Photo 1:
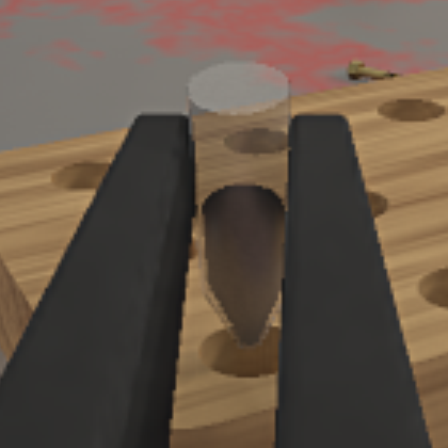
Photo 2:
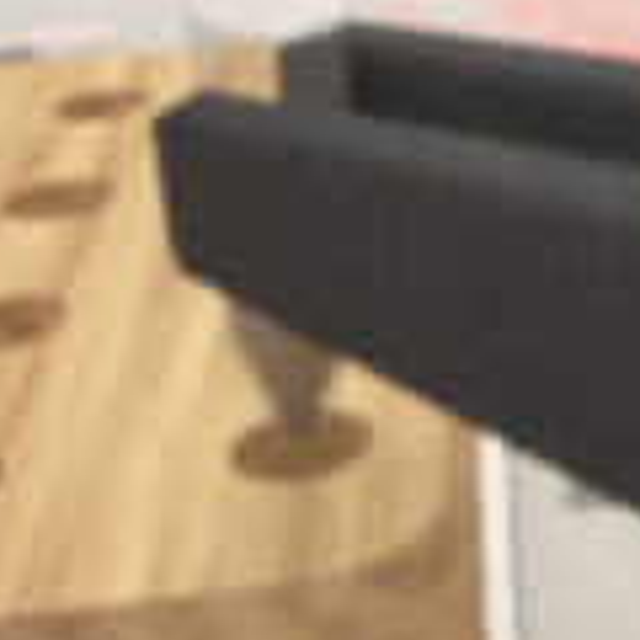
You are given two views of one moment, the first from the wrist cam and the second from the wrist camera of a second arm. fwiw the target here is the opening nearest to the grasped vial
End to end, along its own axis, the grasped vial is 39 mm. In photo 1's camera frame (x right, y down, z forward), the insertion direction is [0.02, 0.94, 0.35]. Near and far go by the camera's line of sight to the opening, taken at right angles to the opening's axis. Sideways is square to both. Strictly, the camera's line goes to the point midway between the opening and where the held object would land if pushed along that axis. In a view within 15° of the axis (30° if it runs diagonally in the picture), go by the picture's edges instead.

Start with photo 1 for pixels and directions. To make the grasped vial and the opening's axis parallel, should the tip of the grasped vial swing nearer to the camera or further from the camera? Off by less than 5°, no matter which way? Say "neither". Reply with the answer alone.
nearer
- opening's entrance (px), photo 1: (250, 349)
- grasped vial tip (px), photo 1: (249, 343)
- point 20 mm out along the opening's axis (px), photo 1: (243, 210)
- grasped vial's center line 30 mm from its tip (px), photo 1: (240, 151)
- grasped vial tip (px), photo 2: (297, 436)
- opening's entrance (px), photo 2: (302, 444)
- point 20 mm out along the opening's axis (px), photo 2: (242, 237)
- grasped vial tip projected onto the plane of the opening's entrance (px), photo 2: (299, 444)
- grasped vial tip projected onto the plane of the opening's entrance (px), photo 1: (249, 348)
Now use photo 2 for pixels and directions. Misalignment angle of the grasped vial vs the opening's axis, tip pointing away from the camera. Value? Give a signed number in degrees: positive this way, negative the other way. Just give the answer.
7
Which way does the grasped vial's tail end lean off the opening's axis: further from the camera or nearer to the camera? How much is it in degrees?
nearer, 7°
